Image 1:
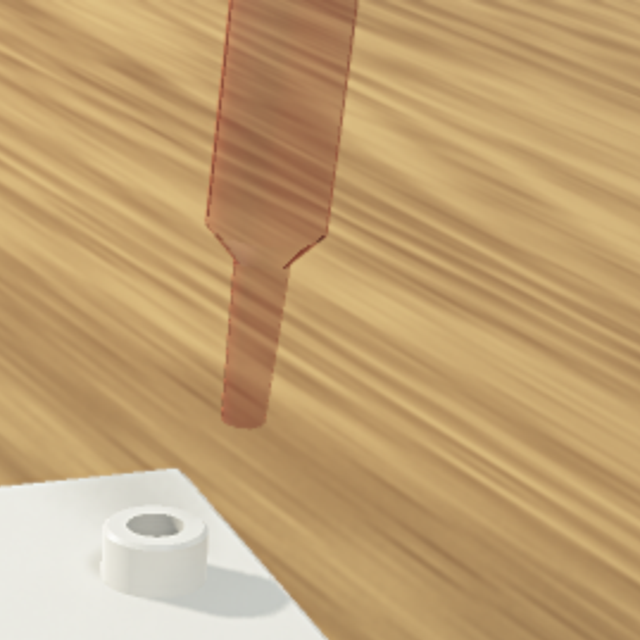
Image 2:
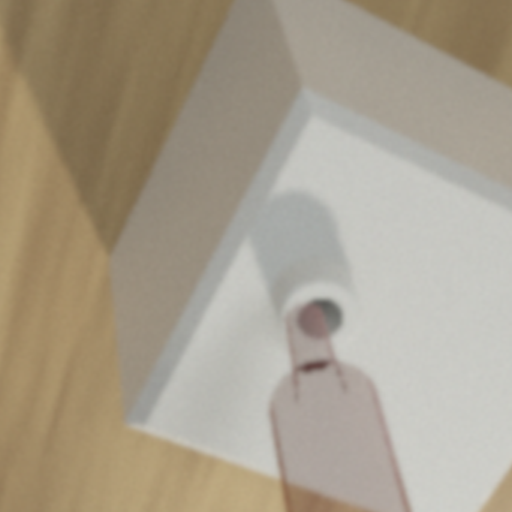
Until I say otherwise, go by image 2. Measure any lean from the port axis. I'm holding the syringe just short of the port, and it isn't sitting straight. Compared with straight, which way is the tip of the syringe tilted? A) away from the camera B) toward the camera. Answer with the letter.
A
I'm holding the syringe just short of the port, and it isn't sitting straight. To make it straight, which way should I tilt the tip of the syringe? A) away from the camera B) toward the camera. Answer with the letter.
B
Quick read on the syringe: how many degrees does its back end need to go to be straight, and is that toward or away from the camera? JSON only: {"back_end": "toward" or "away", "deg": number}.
{"back_end": "away", "deg": 4}
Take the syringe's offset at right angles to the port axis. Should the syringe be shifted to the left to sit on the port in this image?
No
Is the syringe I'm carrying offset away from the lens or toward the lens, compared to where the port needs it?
It's offset toward the lens.
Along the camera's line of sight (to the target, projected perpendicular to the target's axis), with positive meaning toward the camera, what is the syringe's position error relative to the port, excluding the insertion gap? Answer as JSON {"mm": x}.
{"mm": 7.4}
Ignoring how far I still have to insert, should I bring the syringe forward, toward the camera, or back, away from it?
I should bring it back.
